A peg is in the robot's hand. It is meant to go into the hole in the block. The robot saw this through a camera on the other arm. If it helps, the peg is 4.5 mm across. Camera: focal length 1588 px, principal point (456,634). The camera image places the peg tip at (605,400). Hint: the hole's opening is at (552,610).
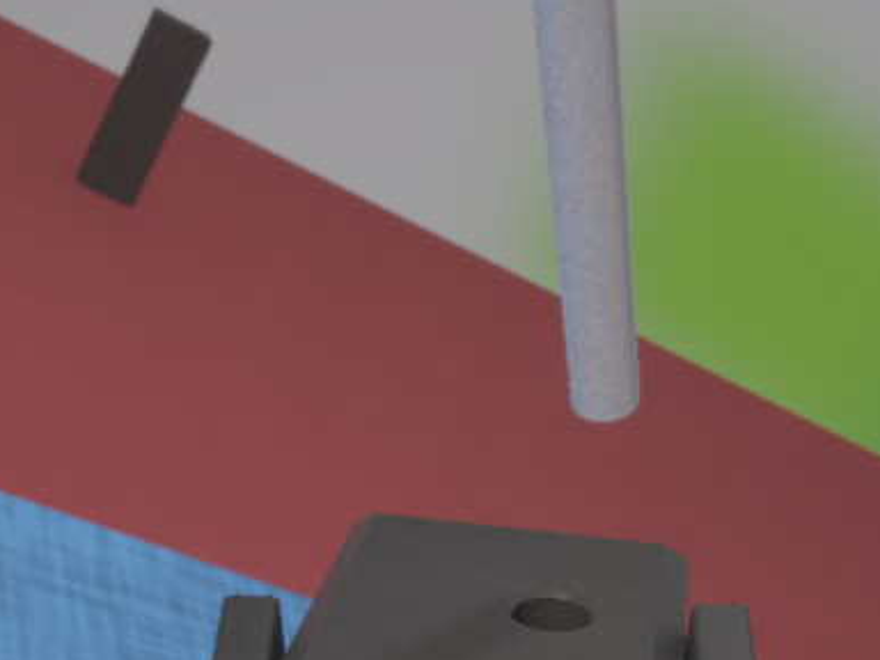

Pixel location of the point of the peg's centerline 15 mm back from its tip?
(589,195)

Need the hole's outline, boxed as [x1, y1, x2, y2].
[512, 593, 592, 628]

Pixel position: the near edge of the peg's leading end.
(605,421)

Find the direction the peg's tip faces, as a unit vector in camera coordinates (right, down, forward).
[0.13, 0.69, 0.71]

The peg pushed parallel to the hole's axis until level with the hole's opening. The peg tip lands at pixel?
(588,573)

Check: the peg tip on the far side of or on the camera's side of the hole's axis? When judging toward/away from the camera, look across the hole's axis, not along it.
far side

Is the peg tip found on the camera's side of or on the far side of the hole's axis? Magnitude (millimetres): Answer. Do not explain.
far side, 6 mm

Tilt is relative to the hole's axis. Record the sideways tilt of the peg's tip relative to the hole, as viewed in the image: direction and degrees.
Right, 8°

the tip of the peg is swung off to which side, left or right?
right

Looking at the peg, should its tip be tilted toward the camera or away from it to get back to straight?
toward

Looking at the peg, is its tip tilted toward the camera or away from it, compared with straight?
away

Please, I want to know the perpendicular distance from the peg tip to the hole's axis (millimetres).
7 mm
